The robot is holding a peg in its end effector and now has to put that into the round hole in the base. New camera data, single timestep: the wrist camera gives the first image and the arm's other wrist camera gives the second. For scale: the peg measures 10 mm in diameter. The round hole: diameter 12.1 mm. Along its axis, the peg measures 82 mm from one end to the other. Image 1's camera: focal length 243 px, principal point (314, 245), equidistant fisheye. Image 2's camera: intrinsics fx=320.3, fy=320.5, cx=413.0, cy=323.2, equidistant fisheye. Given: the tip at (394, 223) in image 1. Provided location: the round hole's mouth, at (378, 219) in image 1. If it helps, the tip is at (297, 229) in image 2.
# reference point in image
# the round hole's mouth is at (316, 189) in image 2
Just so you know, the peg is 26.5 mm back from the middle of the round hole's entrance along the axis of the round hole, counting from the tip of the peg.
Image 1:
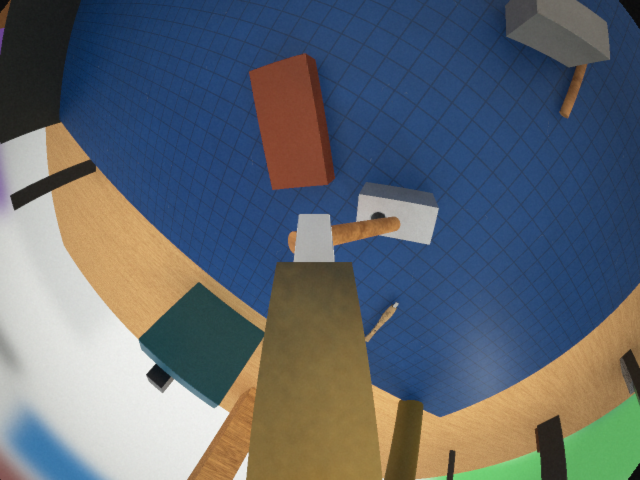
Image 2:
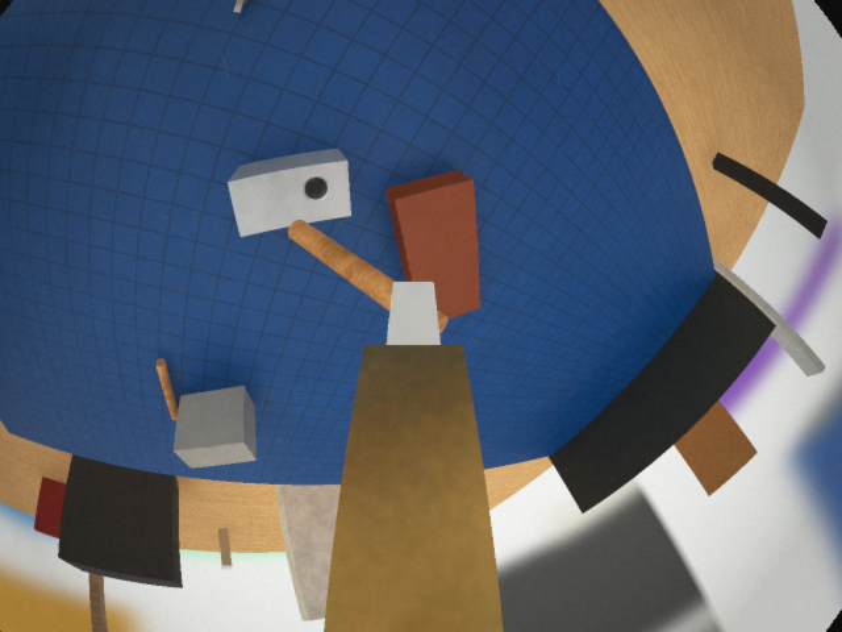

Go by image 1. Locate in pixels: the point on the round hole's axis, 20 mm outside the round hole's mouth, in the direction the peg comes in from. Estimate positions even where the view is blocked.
(375, 230)

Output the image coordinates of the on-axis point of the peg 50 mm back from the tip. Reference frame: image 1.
(344, 233)

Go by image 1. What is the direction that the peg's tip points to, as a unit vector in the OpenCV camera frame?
[0.76, -0.16, 0.63]

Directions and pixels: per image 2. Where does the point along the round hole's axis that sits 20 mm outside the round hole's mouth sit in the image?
(319, 200)

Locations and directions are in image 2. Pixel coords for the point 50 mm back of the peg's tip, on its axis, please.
(371, 281)

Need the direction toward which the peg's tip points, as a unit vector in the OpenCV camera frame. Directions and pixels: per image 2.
[-0.76, -0.55, 0.35]

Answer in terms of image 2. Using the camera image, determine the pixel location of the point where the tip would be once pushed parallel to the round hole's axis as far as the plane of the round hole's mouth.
(296, 210)

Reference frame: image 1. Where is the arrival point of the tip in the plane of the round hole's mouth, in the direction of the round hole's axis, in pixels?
(395, 210)

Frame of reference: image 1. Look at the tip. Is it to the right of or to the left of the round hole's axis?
Right

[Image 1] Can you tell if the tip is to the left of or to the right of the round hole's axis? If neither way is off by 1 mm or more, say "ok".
Right

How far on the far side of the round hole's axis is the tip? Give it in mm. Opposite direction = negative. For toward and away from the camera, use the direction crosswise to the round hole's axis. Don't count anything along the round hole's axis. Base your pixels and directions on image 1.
-10.2

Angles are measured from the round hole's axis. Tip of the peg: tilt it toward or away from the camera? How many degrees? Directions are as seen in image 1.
Toward, 10°

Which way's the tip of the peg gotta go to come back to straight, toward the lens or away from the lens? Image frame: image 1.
Toward

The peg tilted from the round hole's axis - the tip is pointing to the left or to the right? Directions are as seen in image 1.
Right

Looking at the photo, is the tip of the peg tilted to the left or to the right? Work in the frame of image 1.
To the right.

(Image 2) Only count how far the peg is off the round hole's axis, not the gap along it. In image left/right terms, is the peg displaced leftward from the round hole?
Yes

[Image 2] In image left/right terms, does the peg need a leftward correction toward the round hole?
No

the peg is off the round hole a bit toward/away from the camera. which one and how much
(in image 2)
away, 10.1 mm

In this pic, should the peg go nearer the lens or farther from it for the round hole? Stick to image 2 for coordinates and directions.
Nearer
